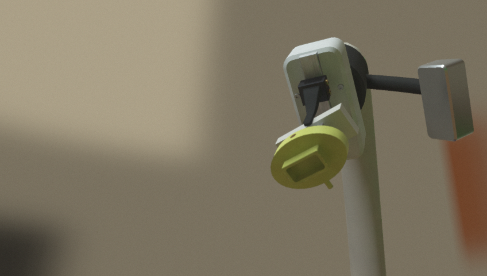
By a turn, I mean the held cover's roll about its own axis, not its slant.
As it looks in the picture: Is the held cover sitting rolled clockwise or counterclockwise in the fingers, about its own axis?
counterclockwise
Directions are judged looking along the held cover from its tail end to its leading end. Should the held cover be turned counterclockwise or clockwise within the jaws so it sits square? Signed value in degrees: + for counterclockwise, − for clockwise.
19
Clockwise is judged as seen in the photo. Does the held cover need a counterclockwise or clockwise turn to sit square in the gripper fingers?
clockwise
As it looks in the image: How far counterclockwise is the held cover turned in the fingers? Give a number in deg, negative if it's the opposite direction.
19
